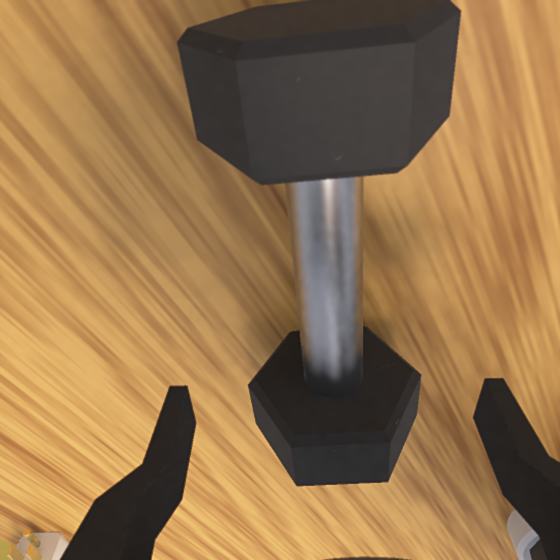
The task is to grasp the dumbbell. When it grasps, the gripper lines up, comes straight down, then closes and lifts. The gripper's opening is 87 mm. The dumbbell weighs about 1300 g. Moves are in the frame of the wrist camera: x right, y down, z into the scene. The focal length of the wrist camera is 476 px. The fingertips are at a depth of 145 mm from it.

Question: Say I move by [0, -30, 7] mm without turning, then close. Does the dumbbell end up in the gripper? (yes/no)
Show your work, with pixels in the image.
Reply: Open fingertips: [196, 306] and [469, 298]
Their height above the table: 49 mm
Way in: clear.
Between the pads: nothing. They close 5 mm short of it.
Answer: no

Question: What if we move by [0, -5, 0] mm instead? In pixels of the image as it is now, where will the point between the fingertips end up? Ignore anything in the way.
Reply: [333, 387]

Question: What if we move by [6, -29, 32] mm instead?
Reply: [339, 303]

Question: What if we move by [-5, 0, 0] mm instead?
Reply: [317, 402]

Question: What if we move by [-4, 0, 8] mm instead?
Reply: [317, 395]

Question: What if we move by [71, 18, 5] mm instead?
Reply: [556, 456]

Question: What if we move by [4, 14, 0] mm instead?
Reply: [346, 446]

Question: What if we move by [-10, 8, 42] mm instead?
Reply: [295, 394]
